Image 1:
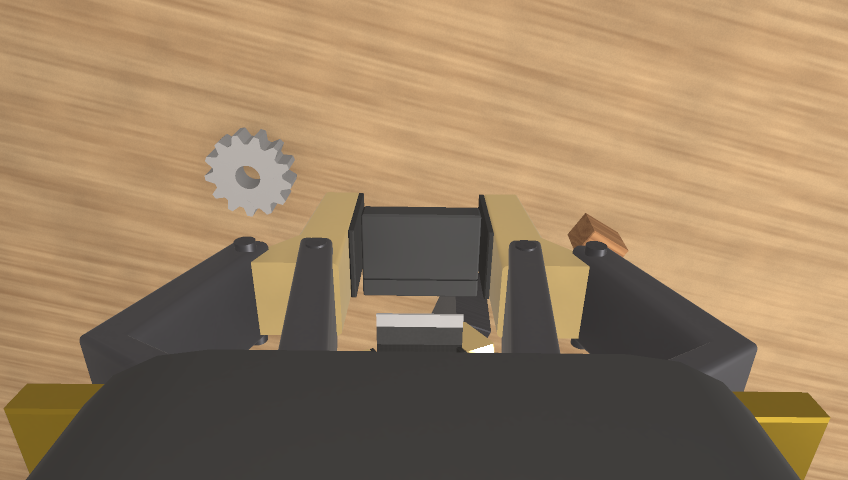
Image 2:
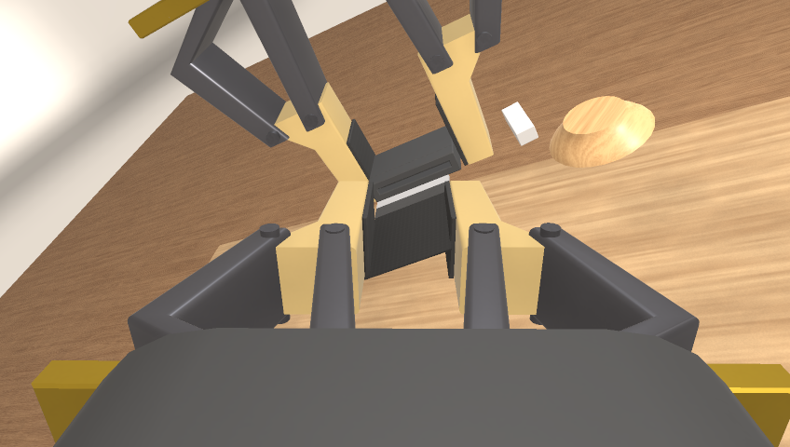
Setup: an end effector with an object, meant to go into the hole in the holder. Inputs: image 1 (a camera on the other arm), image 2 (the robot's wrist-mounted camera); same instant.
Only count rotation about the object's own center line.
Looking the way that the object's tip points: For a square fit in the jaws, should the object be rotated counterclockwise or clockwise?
clockwise
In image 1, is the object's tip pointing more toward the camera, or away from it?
toward
